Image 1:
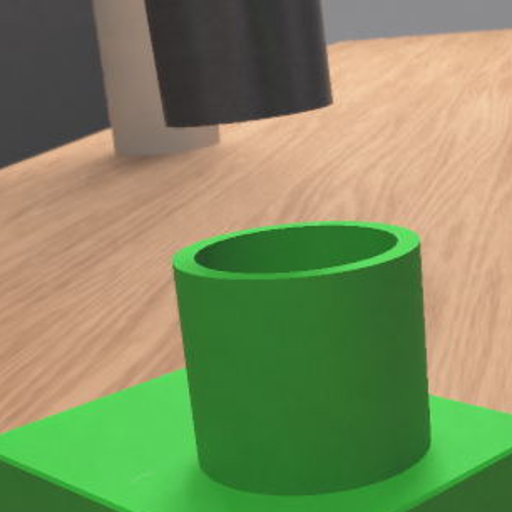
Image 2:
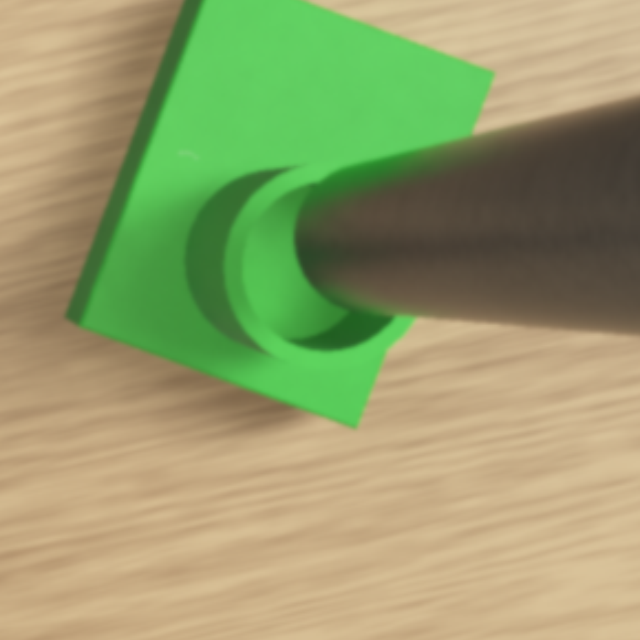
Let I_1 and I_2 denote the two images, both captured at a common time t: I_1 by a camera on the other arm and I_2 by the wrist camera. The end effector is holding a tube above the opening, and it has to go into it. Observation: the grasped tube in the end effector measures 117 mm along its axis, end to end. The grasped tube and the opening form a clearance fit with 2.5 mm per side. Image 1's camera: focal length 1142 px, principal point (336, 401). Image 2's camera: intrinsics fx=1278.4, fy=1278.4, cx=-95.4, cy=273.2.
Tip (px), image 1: (249, 113)
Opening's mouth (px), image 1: (295, 247)
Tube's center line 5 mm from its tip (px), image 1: (243, 71)
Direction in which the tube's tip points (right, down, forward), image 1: [0.12, 0.94, 0.33]
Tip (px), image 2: (369, 238)
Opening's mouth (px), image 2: (327, 266)
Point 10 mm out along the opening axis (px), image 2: (351, 269)
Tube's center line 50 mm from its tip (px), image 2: (554, 223)
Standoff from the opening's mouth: 16.5 mm
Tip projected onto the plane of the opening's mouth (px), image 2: (328, 235)
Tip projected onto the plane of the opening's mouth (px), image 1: (263, 246)
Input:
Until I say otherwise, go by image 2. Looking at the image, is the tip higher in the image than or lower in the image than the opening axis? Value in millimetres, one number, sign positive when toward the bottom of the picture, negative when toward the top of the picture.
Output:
-4.6
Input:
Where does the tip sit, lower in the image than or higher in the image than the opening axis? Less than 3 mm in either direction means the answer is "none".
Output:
Higher
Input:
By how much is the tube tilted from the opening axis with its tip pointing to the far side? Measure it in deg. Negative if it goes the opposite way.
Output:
0
